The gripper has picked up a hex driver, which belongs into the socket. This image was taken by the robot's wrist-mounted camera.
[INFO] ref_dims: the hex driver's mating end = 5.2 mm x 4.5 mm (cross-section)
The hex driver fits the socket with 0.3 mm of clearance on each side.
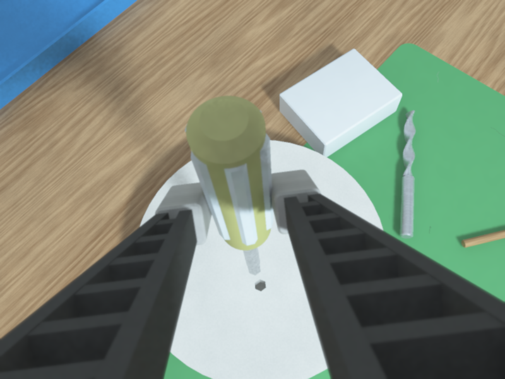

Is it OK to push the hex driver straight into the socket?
Not yet. Shift the hex driver 0.0005 m right and 0.0030 m up in the image. Then slide it straight in.

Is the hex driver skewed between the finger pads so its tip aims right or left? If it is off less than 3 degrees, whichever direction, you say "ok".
ok
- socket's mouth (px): (260, 285)
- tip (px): (254, 269)
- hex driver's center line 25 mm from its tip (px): (250, 250)
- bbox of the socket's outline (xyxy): [254, 279, 265, 291]
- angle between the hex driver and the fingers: 39 degrees
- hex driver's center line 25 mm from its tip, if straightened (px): (250, 250)
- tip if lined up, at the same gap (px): (255, 261)
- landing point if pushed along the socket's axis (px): (259, 291)
